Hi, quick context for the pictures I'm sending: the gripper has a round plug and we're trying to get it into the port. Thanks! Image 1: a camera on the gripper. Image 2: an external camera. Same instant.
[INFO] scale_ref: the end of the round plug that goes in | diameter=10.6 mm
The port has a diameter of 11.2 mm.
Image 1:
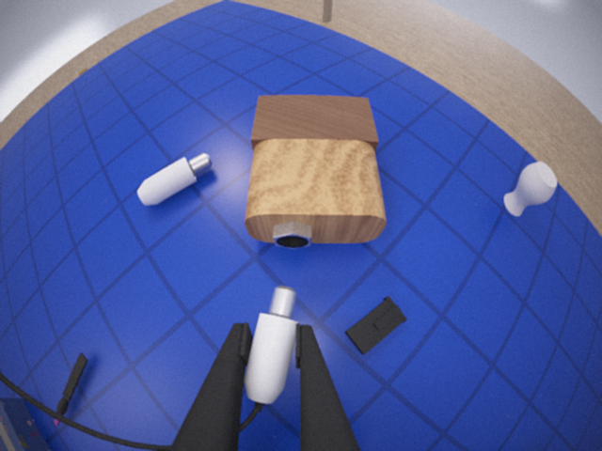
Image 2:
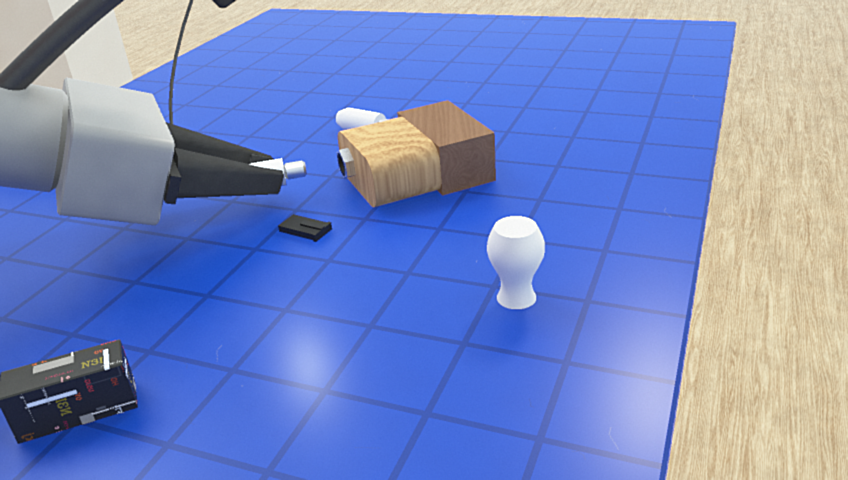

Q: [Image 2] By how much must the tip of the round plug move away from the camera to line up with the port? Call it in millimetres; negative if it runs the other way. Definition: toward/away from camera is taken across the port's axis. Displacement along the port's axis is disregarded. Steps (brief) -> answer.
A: Image 2: tip at [305, 168], port at [341, 164]
Image 1: tip at [286, 288], port at [292, 242]
Let g be the gap along the axis, d the offset away from image 2's camera, and s the offset downward in image 2
s ≈ -3.2 mm
In image 2 it looks 22.7 mm out along the axis: 0.97 g + 0.24 d = 22.7
In image 1 it looks -2.2 mm across the axis (right is positive): -0.89 d + 0.46 s = -2.2
Solving: g = 23.2 mm, d = 0.8 mm
=> -0.8
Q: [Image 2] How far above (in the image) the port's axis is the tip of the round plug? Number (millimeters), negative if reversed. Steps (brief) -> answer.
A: Tip at [305, 168], port at [341, 164]
Gap along the axis ≈ 23.2 mm
Pushed straight in, it lands at [339, 159]
Its miss has a component of 4.9 px toward the top of the picture
Scale that way ≈ 1.54 px/mm
Offset = 4.9 / 1.54 = 3.2 mm
=> +3.2
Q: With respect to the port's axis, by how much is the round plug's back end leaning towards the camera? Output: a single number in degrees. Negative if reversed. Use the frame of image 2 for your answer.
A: -11
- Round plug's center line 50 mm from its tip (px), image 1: [260, 396]
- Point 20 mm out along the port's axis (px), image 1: [291, 282]
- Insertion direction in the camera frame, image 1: [0.01, -0.91, 0.43]
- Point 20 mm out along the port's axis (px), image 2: [312, 171]
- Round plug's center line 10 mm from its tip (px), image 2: [290, 170]
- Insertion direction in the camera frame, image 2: [0.91, -0.27, 0.31]
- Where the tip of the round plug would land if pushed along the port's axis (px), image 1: [287, 240]
